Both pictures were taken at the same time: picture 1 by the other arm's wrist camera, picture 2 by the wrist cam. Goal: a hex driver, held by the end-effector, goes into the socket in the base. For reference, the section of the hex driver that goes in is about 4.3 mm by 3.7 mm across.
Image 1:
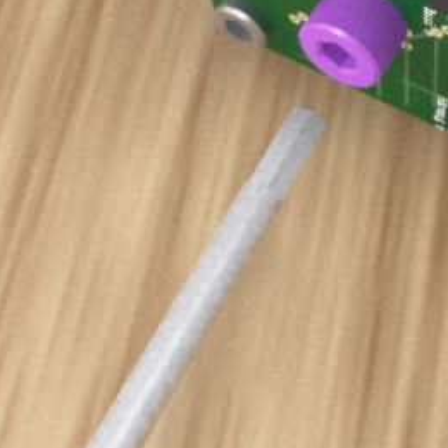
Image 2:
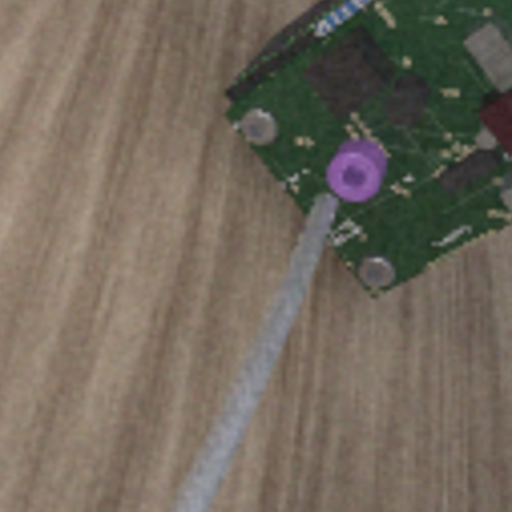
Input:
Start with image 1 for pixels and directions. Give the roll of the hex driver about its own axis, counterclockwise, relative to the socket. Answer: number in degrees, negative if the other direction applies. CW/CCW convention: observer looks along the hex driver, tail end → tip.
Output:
-17

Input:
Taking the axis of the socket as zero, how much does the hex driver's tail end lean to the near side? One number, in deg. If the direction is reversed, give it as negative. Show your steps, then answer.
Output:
If it were straight, the hex driver would be seen about 65° from end-on
It's seen about 63° from end-on
Its tail end leans 65 - 63 = 2° to the near side, so its tip points to the far side
So: 2

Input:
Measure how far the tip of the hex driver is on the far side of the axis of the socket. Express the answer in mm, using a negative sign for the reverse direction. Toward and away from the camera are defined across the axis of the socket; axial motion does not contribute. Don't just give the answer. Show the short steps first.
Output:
Image 1: tip at (308, 117), socket at (337, 58)
Image 2: tip at (327, 202), socket at (352, 178)
Let g be the gap along the axis, d the offset away from image 1's camera, and s the offset to the right in image 1
s ≈ 1.0 mm
In image 1 it looks 6.6 mm out along the axis: 0.89 g + 0.46 d = 6.6
In image 2 it looks -1.9 mm across the axis (right is positive): -0.74 d + 0.67 s = -1.9
Solving: g = 5.6 mm, d = 3.5 mm
So: 3.5
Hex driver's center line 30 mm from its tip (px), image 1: (161, 367)
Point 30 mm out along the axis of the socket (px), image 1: (173, 297)
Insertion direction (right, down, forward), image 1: [0.49, -0.77, 0.40]
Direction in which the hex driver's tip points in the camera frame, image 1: [0.43, -0.79, 0.44]
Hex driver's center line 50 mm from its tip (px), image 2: (239, 404)
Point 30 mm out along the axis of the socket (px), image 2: (300, 274)
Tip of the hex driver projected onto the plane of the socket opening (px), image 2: (336, 186)
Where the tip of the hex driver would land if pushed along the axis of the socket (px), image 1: (336, 76)

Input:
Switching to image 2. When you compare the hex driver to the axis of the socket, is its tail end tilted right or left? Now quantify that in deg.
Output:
Right, 4 deg

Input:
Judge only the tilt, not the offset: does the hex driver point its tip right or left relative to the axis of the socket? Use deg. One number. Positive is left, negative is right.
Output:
4
